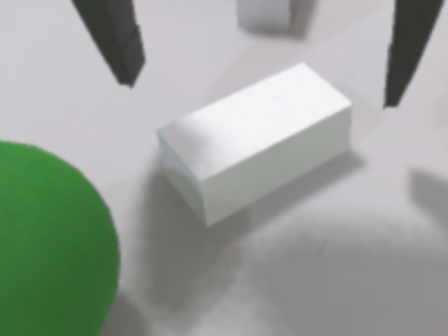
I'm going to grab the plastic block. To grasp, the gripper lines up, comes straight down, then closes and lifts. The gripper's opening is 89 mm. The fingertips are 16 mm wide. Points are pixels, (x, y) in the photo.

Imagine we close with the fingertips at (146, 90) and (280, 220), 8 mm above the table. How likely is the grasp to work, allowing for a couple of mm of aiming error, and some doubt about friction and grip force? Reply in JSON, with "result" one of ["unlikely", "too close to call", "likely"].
{"result": "likely"}
